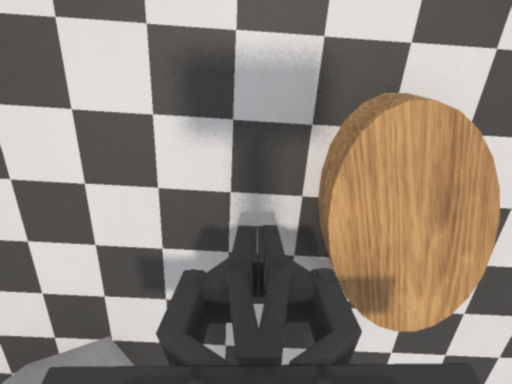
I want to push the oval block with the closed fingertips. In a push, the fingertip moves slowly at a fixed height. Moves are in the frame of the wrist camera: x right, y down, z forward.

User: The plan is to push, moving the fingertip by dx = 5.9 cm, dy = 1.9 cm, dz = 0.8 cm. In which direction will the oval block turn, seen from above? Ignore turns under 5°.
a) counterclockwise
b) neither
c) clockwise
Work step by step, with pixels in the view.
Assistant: The push goes from [257, 244] to [385, 281].
In the view, it goes mostly right.
The center of mass is at [401, 222]. Projected to the push's height, it's at [406, 228].
The push's line passes below the center of mass.
Pushing right, below the center of mass, turns it counterclockwise.
Answer: a
